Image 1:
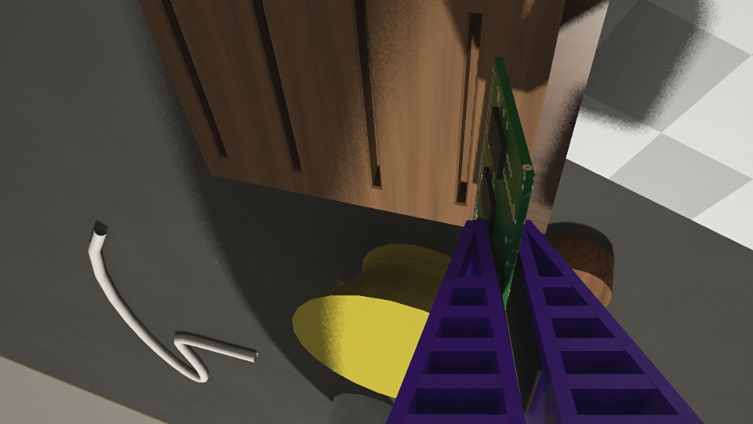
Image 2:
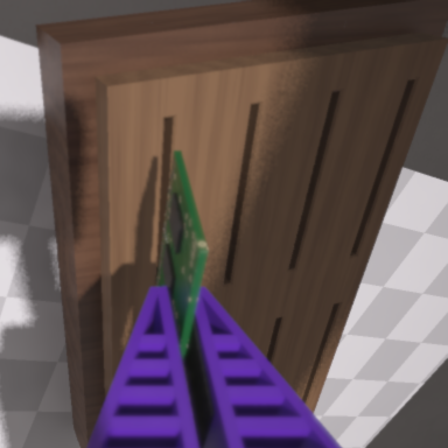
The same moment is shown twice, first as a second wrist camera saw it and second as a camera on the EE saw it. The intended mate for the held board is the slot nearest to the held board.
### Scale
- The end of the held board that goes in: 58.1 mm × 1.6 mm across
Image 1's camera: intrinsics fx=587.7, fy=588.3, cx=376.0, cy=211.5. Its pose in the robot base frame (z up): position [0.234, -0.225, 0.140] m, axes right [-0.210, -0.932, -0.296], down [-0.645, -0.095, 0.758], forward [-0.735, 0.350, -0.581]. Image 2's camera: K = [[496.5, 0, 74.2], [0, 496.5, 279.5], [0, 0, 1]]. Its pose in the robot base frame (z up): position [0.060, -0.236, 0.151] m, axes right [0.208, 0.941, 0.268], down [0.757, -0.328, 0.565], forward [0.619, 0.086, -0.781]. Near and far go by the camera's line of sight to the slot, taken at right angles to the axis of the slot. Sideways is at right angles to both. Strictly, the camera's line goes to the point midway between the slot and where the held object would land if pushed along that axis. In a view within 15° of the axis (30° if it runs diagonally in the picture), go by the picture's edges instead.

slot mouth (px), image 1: [466, 125]
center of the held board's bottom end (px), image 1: [481, 175]
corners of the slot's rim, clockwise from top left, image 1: [469, 14], [482, 15], [465, 205], [455, 203]
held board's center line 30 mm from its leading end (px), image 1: [500, 281]
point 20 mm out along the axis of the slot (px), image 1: [447, 187]
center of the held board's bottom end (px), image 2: [163, 249]
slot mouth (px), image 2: [163, 220]
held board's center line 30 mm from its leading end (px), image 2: [179, 339]
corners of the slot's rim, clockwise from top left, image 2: [164, 119], [174, 117], [162, 299], [155, 301]
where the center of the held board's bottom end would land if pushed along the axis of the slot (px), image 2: [142, 223]
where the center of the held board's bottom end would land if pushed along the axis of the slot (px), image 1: [493, 130]
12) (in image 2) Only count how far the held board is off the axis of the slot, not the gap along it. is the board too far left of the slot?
yes
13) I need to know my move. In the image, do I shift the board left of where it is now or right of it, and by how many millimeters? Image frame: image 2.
Right of it, 5.0 mm
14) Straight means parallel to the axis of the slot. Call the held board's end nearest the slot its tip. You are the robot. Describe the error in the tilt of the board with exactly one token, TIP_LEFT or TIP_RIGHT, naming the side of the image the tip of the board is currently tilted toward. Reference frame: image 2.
TIP_RIGHT
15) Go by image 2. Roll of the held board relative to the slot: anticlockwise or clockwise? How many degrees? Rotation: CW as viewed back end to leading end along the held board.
clockwise, 1.1°
